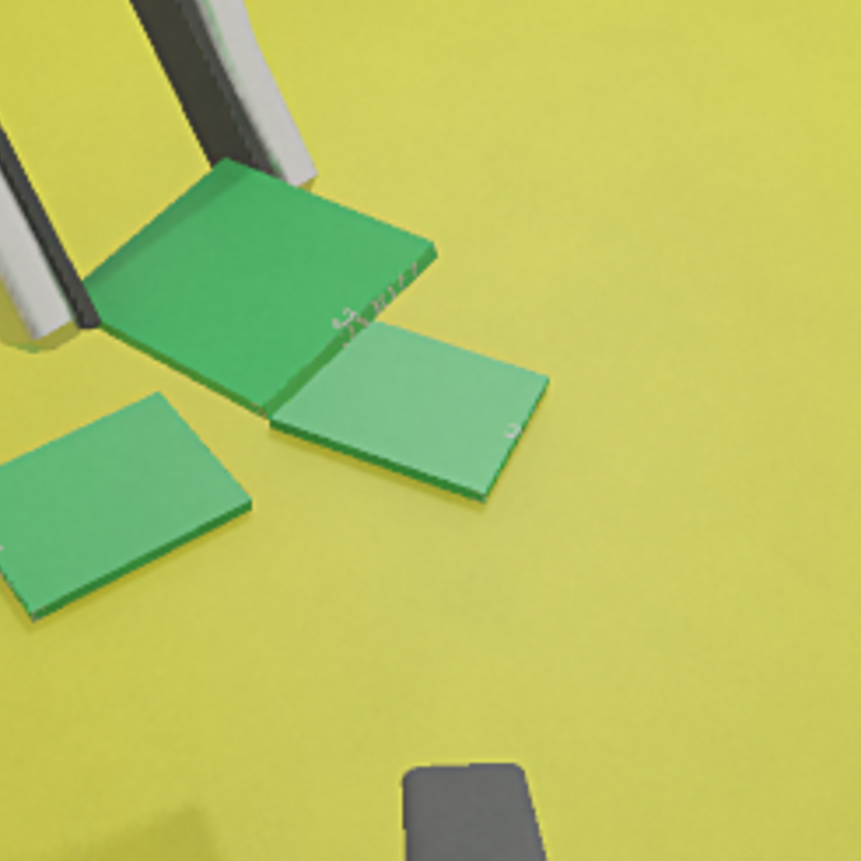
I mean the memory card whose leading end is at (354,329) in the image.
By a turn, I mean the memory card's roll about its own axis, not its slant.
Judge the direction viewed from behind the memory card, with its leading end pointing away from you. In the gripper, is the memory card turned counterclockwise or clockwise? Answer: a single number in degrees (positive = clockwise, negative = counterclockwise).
+11.9
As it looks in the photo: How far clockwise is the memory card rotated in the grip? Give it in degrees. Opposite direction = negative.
-11.9
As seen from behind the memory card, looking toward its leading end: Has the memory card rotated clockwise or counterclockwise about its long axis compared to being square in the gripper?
Clockwise
